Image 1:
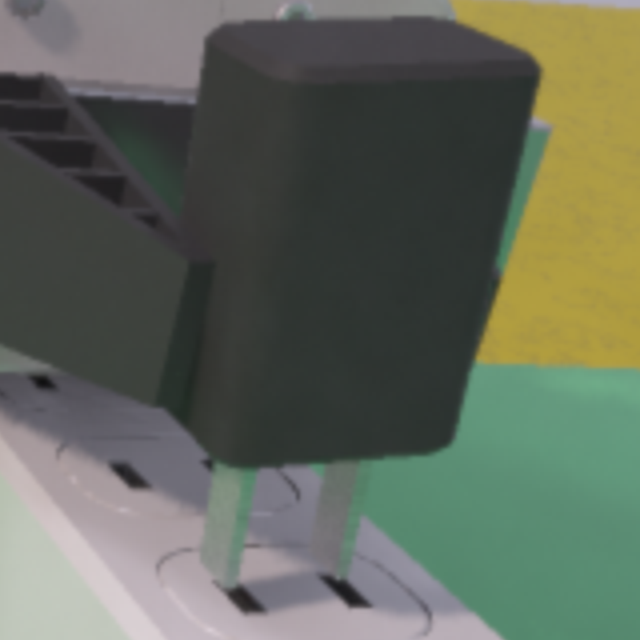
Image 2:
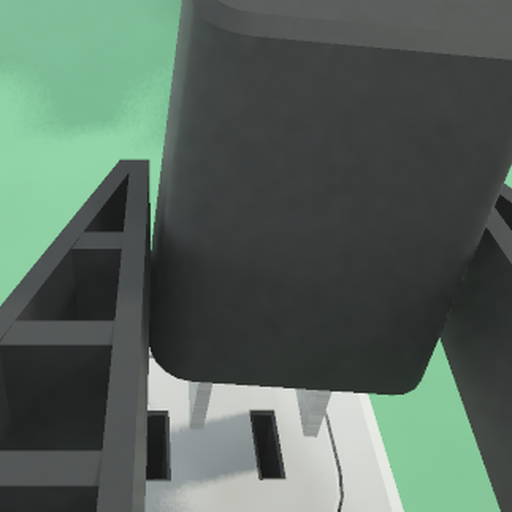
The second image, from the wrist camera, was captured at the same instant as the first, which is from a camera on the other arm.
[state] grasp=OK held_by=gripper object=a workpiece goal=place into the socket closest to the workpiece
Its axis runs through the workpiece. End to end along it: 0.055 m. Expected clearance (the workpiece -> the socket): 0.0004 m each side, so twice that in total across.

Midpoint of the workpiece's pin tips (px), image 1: (272, 571)
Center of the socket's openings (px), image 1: (292, 593)
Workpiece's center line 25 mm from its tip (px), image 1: (314, 350)
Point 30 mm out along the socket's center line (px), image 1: (360, 332)
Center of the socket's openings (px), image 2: (212, 443)
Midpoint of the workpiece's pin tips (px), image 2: (250, 407)
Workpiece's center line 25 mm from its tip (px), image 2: (289, 248)
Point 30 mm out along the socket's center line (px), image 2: (233, 252)
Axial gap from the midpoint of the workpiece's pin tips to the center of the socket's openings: 4 mm
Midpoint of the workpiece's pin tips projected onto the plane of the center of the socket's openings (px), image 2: (246, 428)
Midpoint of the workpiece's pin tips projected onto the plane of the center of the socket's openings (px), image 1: (264, 603)
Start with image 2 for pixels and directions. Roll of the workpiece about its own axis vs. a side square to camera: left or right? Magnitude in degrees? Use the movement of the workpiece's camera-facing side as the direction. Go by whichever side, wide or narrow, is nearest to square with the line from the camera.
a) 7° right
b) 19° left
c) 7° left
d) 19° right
d
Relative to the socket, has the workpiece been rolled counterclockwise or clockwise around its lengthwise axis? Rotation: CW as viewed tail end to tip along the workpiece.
Clockwise
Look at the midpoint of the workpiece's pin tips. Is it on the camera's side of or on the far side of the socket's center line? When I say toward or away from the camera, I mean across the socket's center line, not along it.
Far side
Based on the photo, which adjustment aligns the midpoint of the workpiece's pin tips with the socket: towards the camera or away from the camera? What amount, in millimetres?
Towards, 3 mm
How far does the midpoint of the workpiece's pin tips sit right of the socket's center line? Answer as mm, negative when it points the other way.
4
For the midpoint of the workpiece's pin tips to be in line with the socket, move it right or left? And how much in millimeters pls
Left, 4 mm
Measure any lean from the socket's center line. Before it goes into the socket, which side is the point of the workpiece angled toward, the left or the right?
It's angled toward the left.
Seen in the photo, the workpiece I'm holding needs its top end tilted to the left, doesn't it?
Yes
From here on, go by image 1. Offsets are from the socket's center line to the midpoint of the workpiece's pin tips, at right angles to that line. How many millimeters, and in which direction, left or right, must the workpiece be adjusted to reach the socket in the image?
3 mm, right
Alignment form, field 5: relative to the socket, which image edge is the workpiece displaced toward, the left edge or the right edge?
Left edge
